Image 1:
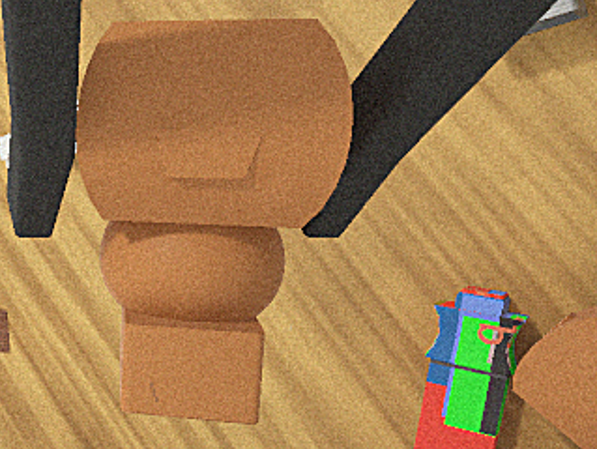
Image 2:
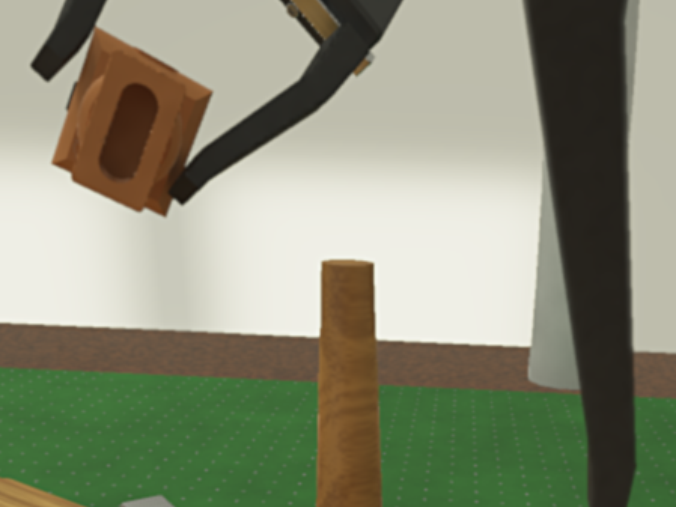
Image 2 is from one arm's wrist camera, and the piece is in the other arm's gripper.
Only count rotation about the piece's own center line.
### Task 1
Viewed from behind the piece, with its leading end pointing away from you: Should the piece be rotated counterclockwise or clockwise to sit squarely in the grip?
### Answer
counterclockwise
